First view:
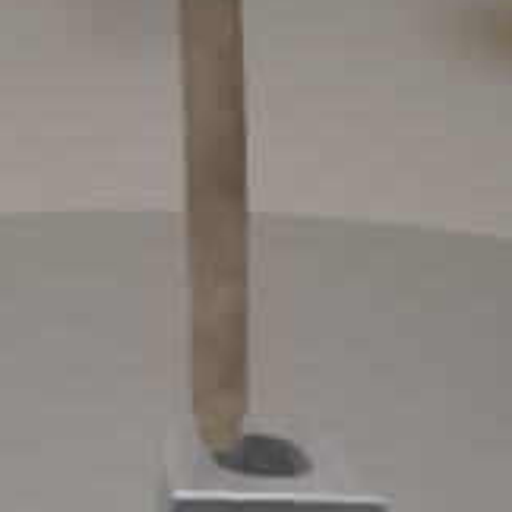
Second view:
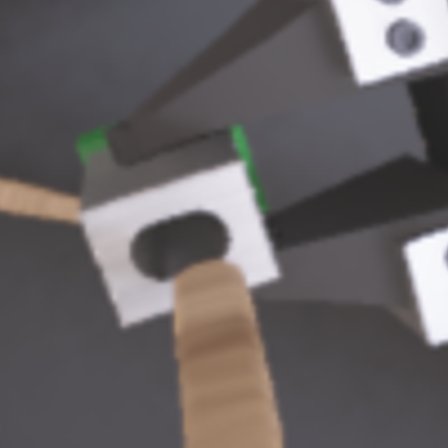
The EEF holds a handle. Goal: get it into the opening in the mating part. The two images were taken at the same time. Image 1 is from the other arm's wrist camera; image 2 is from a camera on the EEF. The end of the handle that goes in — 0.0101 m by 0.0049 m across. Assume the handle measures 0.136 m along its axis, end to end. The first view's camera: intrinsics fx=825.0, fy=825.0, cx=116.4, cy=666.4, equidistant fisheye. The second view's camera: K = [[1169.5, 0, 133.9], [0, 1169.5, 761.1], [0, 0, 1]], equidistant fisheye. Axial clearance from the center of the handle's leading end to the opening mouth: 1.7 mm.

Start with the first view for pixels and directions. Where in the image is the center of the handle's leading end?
[217, 442]

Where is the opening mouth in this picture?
[260, 454]

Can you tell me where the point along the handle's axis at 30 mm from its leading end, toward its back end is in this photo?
[212, 109]

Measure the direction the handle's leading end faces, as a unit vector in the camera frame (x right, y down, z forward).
[0.04, 0.85, 0.52]

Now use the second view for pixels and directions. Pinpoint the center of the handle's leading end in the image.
[206, 272]

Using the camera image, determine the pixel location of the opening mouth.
[180, 245]

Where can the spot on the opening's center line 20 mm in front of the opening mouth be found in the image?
[185, 295]

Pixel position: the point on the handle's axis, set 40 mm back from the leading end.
[228, 406]

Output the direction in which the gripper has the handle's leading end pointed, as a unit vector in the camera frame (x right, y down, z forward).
[-0.01, -0.72, 0.70]

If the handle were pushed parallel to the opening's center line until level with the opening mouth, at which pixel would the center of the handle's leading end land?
[206, 268]

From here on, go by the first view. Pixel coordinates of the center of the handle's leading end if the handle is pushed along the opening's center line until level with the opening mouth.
[216, 459]

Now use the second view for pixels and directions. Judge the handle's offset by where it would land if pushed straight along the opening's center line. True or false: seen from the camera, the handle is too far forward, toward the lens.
False

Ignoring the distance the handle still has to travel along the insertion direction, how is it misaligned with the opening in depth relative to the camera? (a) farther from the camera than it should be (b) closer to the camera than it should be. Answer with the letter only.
a

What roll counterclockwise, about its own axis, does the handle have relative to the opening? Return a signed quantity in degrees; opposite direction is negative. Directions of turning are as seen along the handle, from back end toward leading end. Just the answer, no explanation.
-2

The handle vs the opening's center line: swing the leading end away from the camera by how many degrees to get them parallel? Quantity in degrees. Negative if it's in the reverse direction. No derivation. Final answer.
+2

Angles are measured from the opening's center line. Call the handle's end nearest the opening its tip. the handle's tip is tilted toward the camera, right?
yes

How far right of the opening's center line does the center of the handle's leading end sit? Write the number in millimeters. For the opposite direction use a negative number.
+3.1

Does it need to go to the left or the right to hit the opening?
left
